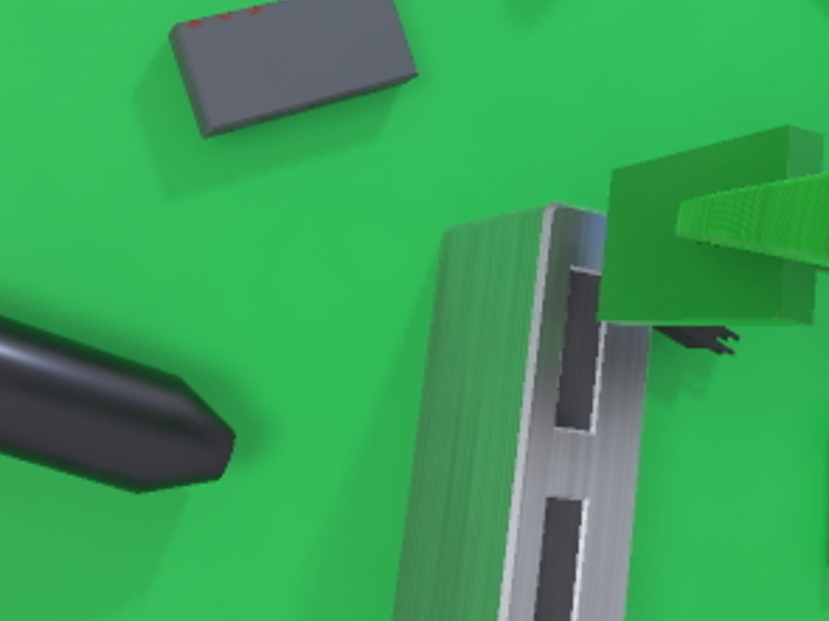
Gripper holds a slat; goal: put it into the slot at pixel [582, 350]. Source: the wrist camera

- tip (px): (618, 247)
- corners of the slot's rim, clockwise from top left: (572, 269), (607, 276), (592, 431), (556, 426)
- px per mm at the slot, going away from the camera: 5.4
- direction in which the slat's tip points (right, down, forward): [-0.38, 0.11, 0.92]
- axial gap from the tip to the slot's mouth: 6.6 mm
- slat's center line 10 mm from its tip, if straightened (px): (660, 242)
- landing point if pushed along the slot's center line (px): (593, 251)
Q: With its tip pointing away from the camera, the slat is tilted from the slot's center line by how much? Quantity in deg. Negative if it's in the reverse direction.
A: -1
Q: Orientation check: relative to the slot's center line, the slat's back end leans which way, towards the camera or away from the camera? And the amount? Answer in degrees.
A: 1° away
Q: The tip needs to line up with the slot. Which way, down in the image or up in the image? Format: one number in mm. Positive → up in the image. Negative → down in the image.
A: -15.6
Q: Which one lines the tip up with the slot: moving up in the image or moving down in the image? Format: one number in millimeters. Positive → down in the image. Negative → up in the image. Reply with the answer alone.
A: 15.6
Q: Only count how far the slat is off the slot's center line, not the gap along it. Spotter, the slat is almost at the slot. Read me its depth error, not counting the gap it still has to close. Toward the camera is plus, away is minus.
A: -3.4 mm
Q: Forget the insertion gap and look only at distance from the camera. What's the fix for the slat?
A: Move it toward the camera.
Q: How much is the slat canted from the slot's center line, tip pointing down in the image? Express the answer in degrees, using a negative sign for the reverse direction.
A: 0
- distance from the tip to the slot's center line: 16.0 mm
